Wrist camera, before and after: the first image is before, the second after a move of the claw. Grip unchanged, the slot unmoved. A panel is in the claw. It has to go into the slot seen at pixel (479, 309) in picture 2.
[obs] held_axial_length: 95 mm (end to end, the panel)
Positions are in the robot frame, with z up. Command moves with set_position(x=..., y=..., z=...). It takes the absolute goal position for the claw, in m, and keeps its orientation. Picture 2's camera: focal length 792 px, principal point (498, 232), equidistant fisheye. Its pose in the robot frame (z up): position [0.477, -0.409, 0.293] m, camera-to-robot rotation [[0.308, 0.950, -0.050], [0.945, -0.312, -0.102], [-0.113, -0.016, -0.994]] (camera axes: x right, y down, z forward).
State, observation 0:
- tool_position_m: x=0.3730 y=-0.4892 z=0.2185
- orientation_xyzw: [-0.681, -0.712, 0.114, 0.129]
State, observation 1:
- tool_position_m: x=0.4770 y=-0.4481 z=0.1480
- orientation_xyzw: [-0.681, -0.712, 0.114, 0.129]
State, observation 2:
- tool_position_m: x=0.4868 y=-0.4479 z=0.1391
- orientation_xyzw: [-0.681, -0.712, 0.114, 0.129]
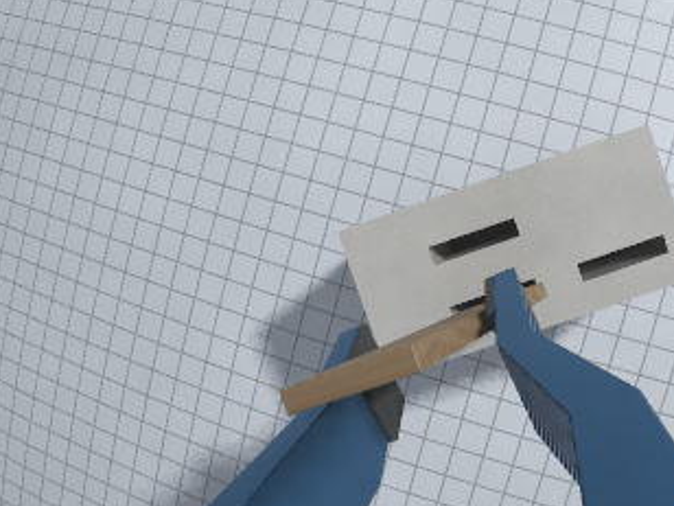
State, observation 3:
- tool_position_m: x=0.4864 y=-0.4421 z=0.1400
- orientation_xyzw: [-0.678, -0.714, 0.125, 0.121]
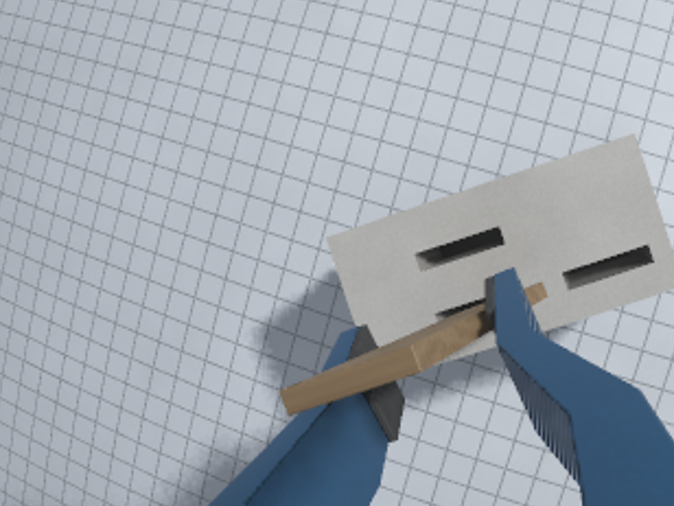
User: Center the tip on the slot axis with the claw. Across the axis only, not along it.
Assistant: set_position(x=0.4865, y=-0.4496, z=0.1400)

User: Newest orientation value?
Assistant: [-0.678, -0.714, 0.125, 0.121]

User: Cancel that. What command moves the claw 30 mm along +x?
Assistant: set_position(x=0.5164, y=-0.4421, z=0.1400)
